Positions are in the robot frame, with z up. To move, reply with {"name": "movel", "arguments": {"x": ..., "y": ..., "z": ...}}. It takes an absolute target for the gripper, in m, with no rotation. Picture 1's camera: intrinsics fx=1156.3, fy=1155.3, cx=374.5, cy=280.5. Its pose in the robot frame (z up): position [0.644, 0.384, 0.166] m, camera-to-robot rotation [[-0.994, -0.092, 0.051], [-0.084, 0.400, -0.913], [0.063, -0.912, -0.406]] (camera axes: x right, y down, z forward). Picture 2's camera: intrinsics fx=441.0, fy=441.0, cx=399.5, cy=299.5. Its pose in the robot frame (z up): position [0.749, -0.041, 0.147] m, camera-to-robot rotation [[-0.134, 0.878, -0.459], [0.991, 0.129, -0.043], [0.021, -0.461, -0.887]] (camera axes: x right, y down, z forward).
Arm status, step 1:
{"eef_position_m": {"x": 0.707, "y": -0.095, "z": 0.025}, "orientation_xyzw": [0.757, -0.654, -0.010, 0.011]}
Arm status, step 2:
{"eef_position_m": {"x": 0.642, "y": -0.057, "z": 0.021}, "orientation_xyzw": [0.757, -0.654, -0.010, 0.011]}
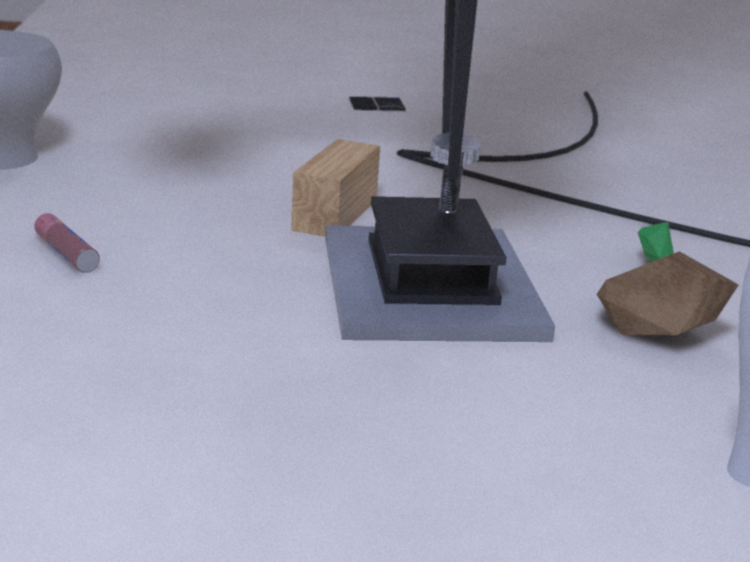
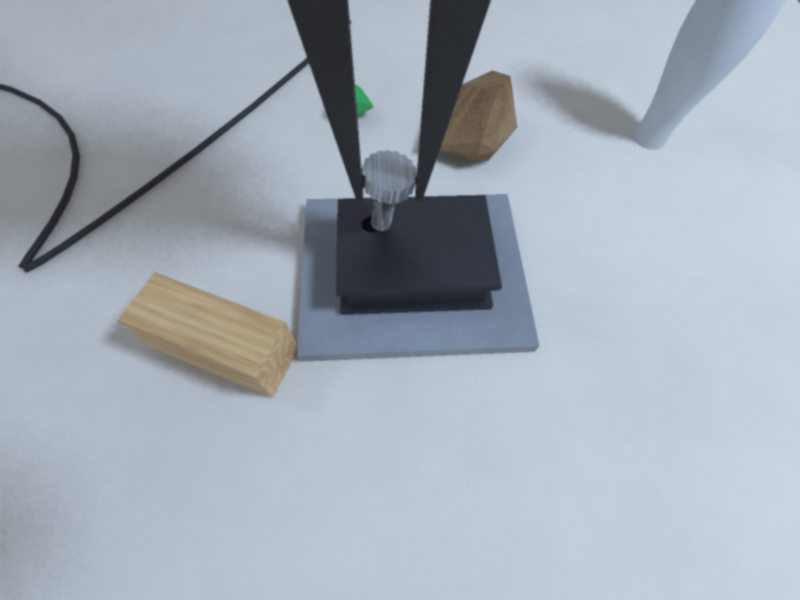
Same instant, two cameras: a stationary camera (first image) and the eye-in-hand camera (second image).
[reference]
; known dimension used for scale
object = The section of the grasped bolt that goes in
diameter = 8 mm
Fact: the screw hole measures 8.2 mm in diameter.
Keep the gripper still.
{"name": "movel", "arguments": {"x": 0.642, "y": -0.057, "z": 0.021}}
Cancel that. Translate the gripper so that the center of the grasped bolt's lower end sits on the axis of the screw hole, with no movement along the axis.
{"name": "movel", "arguments": {"x": 0.642, "y": -0.061, "z": 0.021}}
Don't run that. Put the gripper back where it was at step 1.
{"name": "movel", "arguments": {"x": 0.707, "y": -0.095, "z": 0.025}}
